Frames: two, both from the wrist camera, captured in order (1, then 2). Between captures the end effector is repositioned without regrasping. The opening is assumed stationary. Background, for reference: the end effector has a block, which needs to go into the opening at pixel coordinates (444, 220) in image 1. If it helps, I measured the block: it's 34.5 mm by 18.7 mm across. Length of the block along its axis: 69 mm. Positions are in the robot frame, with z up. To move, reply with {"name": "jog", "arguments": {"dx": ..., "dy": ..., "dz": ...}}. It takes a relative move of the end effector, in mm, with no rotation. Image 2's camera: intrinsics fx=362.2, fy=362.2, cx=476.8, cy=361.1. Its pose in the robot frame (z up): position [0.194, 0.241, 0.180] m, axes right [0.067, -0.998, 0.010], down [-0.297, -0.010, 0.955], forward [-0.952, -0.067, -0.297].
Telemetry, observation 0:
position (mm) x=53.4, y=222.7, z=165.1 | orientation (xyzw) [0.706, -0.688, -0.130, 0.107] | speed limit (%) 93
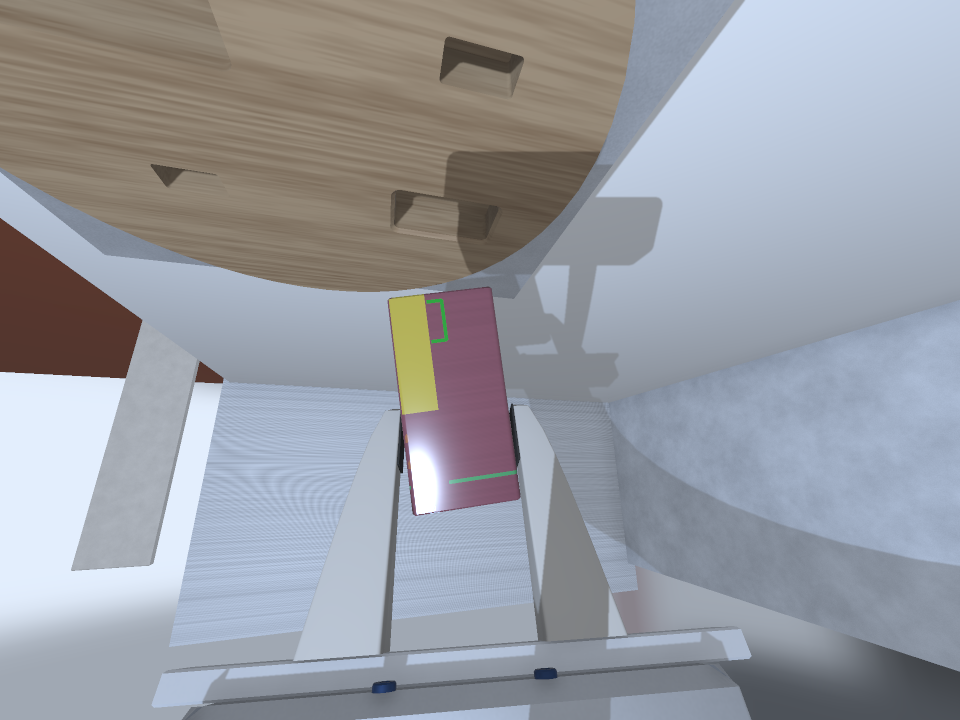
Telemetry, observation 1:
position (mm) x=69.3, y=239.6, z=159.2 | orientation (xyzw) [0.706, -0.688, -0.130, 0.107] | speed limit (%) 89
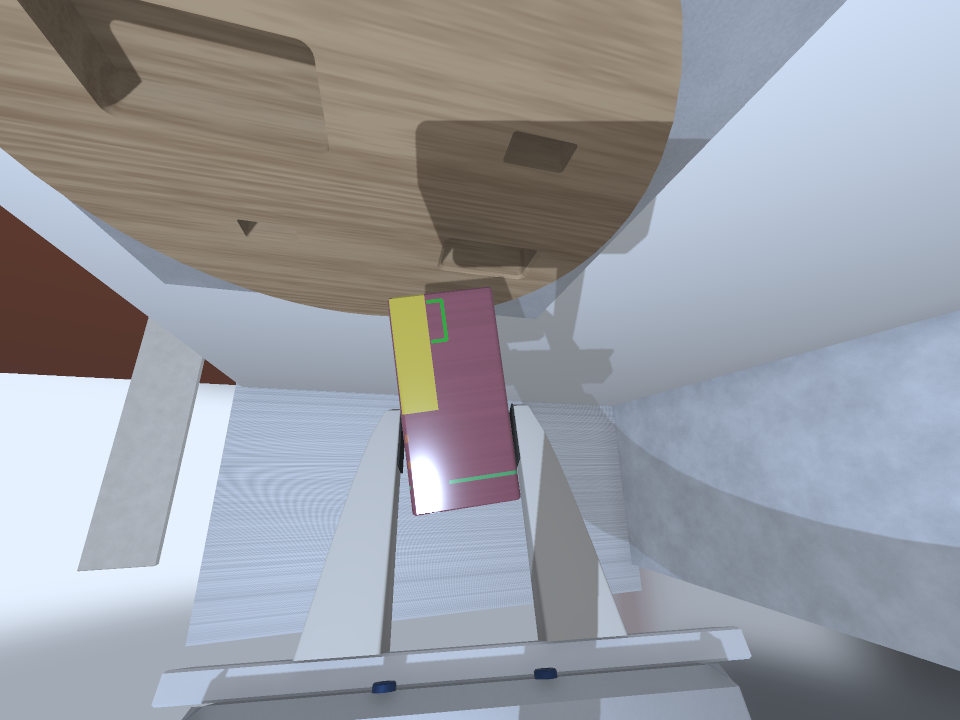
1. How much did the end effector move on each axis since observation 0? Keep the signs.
x=15.9, y=16.9, z=-5.9
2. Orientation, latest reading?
[0.706, -0.688, -0.130, 0.107]
